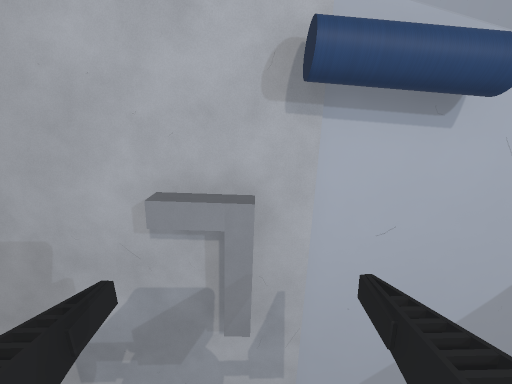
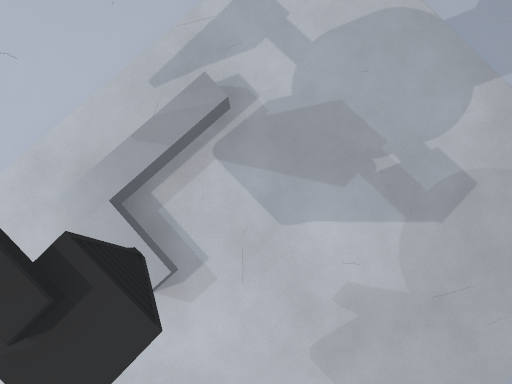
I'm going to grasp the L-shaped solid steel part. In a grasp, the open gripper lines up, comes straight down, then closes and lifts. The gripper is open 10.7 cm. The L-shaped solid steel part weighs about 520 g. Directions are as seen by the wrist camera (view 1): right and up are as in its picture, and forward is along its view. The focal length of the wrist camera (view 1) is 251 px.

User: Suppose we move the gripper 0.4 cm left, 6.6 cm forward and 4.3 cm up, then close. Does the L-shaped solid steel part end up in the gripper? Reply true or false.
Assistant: false

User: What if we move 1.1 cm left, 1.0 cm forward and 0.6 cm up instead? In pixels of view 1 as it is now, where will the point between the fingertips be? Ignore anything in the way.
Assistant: (215, 268)

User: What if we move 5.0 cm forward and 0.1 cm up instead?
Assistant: (242, 257)
